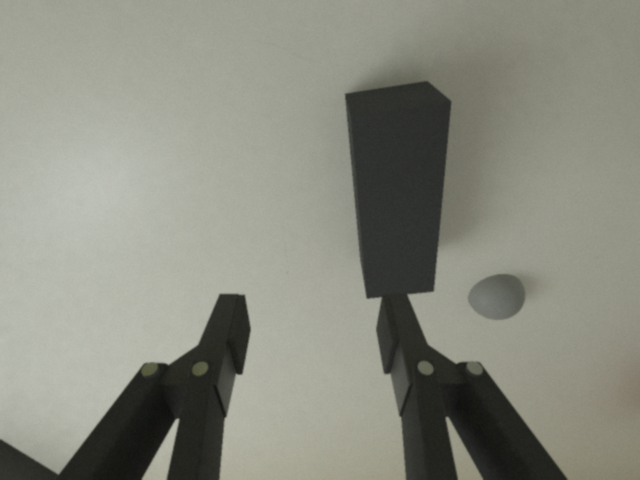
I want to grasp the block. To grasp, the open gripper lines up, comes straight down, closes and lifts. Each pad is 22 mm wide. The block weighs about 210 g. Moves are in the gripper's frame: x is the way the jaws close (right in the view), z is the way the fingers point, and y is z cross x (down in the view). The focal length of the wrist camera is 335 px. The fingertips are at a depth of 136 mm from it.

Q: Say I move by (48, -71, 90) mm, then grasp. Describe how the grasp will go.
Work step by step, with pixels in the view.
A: Open fingertips: (358, 75) and (465, 76)
Their height above the table: 19 mm
Way in: clear.
The fingers overlap it by 22 mm from their tips.
They meet a corner or a slope.
That's too steep for friction to hold.
Answer: It slips out as the fingers close.

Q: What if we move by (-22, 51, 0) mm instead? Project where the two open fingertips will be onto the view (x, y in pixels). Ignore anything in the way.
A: (215, 380) and (321, 379)

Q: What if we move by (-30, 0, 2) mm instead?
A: (176, 308) and (306, 308)
